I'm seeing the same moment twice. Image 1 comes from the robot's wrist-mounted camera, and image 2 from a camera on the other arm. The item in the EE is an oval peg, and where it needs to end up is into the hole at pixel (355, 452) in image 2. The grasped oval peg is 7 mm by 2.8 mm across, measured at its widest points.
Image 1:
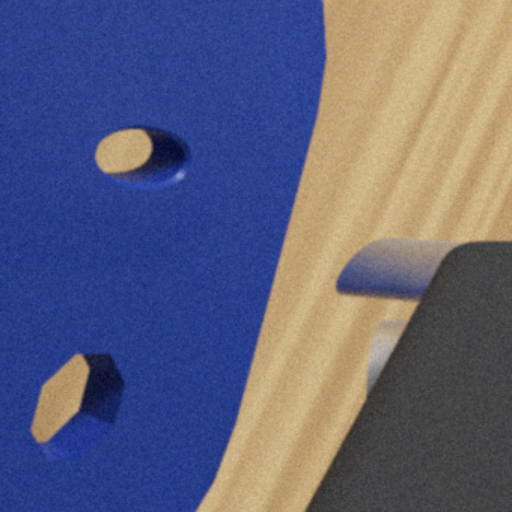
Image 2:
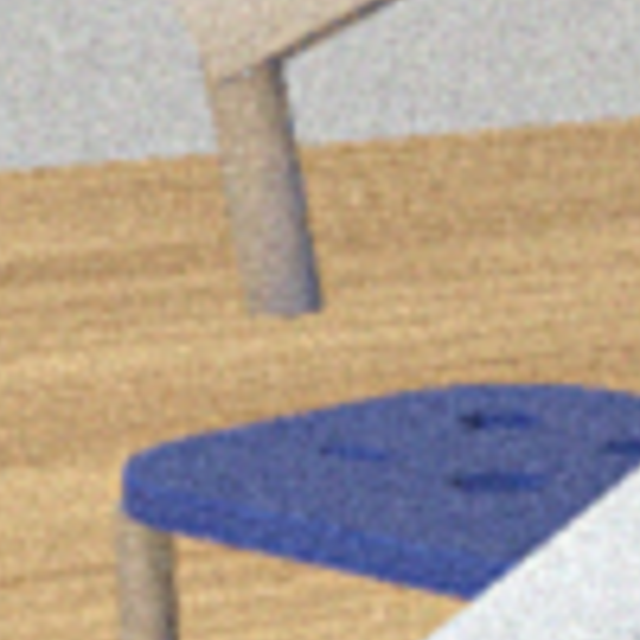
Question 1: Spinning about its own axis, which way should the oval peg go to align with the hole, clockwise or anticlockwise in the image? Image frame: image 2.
It should go clockwise.
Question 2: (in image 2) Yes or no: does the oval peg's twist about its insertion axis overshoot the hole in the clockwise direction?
No
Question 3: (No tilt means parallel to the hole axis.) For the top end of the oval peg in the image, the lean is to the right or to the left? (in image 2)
left
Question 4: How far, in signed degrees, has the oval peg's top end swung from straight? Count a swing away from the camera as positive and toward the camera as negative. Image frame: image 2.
-9°
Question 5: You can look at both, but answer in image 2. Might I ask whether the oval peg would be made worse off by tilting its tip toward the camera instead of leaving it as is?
No
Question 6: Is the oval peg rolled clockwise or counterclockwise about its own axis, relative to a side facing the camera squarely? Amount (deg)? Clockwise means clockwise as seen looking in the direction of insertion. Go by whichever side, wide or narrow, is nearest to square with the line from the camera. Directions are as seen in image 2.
Can't tell exactly from this view: probably between 27 degrees clockwise and 10 degrees counterclockwise. I'd look again from closer, or from another side.
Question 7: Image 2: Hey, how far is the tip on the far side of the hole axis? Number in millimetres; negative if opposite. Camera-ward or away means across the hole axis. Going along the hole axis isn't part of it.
12.2
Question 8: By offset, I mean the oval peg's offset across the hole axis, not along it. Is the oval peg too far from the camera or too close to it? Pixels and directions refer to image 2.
Too far from the camera, by 12.2 mm.
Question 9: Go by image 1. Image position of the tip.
[364, 265]
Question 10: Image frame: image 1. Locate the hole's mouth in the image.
[145, 157]
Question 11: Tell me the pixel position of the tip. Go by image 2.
[285, 312]
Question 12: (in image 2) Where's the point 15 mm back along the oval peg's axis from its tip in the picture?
[256, 144]
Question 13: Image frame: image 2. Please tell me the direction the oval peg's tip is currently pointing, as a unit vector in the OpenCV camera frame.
[0.12, 0.91, 0.40]
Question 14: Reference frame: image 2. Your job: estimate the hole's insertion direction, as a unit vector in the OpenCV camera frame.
[0.01, 0.97, 0.24]
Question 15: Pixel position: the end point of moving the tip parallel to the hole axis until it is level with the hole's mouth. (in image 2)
[289, 424]
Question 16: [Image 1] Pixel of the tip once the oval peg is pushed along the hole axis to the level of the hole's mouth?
[259, 230]
